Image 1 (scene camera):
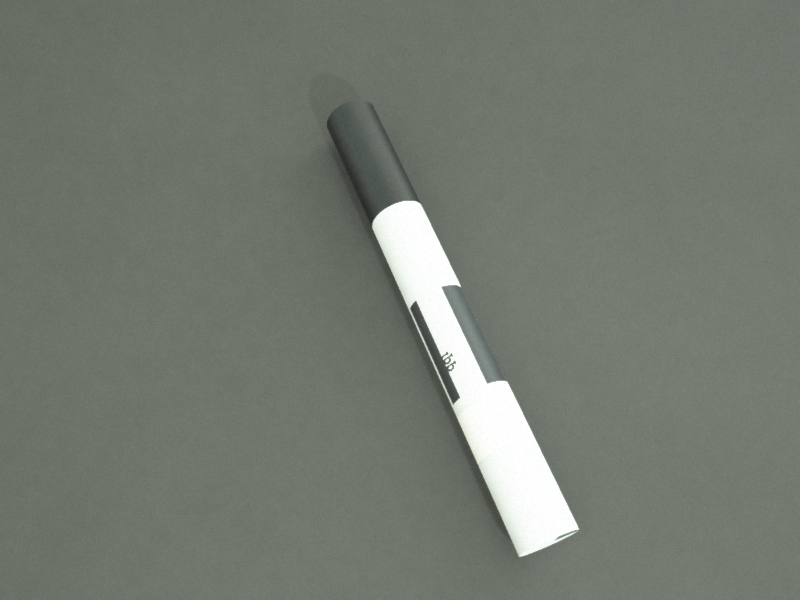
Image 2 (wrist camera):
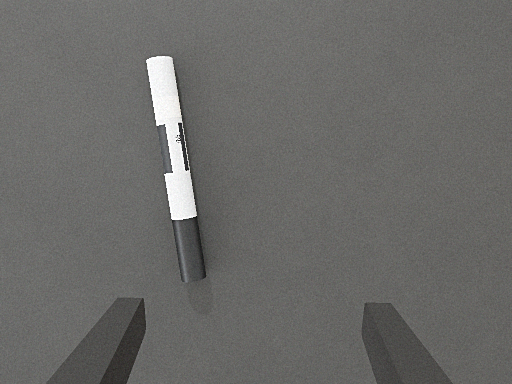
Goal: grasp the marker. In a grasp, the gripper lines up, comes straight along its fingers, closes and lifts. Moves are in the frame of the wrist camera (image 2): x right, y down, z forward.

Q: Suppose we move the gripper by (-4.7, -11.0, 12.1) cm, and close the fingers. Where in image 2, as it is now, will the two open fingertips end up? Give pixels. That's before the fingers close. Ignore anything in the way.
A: (118, 60) and (226, 62)

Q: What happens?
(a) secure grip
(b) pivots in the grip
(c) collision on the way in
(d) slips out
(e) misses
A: e

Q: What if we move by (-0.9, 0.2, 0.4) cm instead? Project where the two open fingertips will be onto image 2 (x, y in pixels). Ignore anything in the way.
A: (116, 317) and (328, 321)
